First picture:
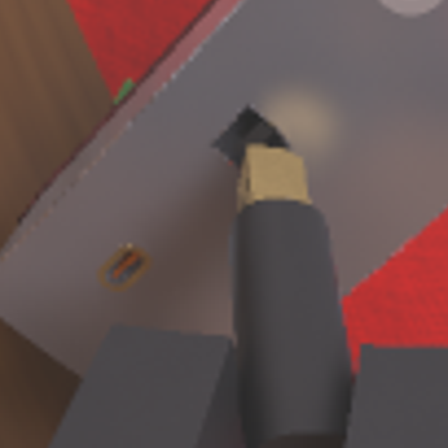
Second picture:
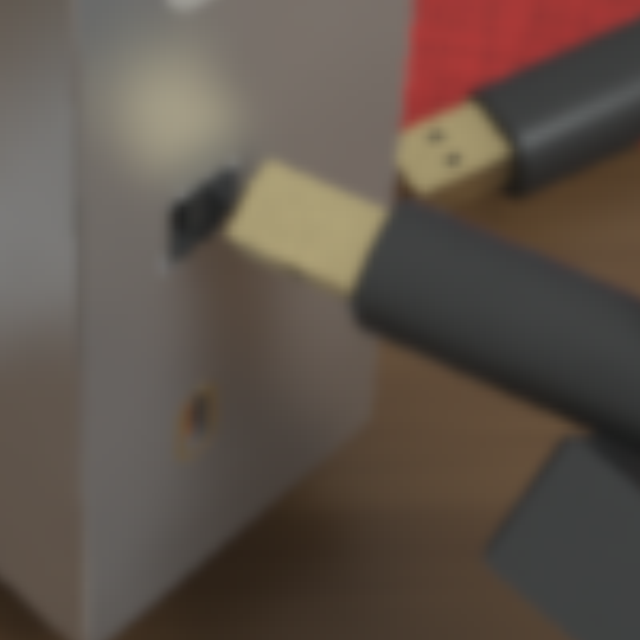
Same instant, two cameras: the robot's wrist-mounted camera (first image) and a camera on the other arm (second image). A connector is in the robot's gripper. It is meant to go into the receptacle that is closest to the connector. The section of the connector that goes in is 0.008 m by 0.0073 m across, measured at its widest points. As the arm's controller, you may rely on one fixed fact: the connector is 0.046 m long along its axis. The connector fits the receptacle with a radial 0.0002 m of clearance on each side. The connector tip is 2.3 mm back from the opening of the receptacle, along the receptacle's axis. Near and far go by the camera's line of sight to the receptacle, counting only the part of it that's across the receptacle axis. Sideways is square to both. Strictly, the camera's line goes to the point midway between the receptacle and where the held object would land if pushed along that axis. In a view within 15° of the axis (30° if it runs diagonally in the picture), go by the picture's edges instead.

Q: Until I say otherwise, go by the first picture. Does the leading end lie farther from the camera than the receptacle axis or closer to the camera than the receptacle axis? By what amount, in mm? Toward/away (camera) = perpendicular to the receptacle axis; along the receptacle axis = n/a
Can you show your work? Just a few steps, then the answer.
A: The first picture: leading end at (270, 169), receptacle at (252, 143)
The second picture: leading end at (252, 205), receptacle at (202, 212)
Let g be the gap along the axis, d the offset away from the first picture's camera, and s the offset to the right in the first picture
s ≈ 3.4 mm
In the first picture it looks 2.3 mm out along the axis: 0.54 g + 0.84 d - 0.02 s = 2.3
In the second picture it looks 2.8 mm out along the axis: 0.91 g + 0.41 d + 0.06 s = 2.8
Solving: g = 2.2 mm, d = 1.4 mm
Final answer: Farther, 1.4 mm
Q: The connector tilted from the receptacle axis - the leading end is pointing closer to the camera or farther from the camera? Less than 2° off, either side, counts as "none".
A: Closer
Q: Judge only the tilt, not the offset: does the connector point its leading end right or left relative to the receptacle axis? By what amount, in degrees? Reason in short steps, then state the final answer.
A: Leading end at (270, 169)
30 mm back along its center line: (290, 345)
If it were straight, that would be at (219, 308)
The difference has a component of 81.4 px right
At about 9.57 px/mm, that's 81.4 / 9.57 = 8.5 mm
Its rear end leans asin(8.5 / 30) = 16° that way, so its leading end points left
Final answer: Left, 16°
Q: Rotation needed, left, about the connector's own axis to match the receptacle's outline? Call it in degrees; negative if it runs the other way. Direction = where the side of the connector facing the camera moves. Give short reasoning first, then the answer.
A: Across its leading end, its midline runs from (242, 165) to (298, 172)
Matched to the receptacle, that would run from (247, 157) to (293, 180)
So it's rolled about 26° left
Final answer: -26
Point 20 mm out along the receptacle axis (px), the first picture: (217, 225)
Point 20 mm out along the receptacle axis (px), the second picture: (374, 357)
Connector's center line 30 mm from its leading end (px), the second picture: (579, 348)
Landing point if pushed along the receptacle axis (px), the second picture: (233, 189)
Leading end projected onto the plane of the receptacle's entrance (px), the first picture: (273, 160)
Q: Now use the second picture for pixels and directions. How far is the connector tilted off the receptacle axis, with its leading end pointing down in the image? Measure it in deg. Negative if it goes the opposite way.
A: 15
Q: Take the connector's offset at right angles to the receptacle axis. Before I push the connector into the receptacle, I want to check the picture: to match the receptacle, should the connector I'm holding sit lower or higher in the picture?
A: lower
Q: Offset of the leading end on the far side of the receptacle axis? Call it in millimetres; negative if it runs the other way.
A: 1.8
